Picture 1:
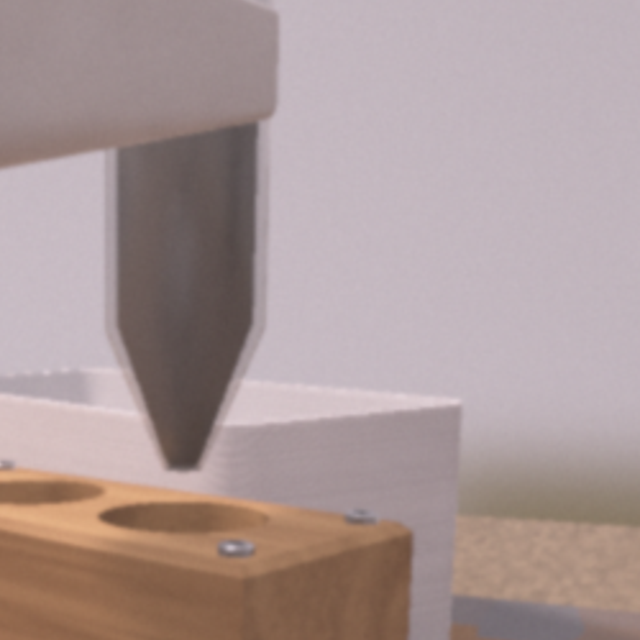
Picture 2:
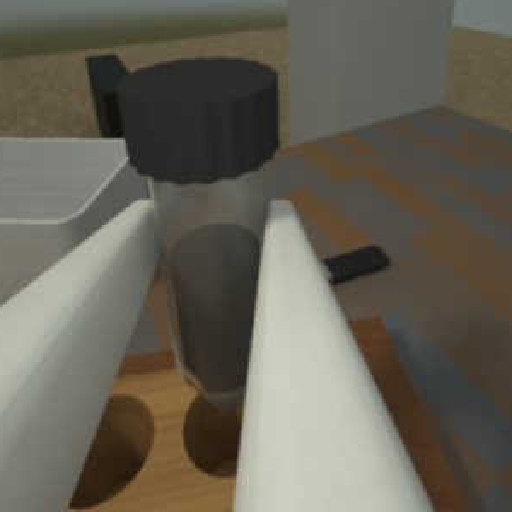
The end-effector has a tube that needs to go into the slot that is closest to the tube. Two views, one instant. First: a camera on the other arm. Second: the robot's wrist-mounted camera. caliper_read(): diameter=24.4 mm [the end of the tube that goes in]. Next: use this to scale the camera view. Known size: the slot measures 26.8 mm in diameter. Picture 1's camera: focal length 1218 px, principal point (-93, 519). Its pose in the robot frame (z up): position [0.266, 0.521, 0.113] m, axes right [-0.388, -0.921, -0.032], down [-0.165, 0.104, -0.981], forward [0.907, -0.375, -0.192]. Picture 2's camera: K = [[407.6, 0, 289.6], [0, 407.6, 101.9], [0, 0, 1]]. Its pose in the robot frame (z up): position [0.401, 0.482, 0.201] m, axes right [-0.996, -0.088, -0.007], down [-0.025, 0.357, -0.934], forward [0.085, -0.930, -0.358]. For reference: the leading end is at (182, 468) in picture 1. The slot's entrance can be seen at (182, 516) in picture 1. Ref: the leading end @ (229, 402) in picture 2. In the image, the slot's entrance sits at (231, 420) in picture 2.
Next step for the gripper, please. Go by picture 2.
It's lined up and straight, so slide it straight in.
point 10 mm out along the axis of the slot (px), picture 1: (182, 454)
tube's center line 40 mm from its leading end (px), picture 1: (185, 208)
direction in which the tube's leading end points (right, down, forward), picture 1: [0.03, 0.98, 0.19]
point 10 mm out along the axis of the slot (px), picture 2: (229, 396)
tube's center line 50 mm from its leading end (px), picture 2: (216, 258)
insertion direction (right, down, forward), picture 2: [0.01, 0.93, 0.36]
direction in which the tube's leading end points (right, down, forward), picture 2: [0.01, 0.93, 0.36]
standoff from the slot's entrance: 8 mm
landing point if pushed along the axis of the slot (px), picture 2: (231, 420)
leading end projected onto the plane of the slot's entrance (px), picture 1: (182, 516)
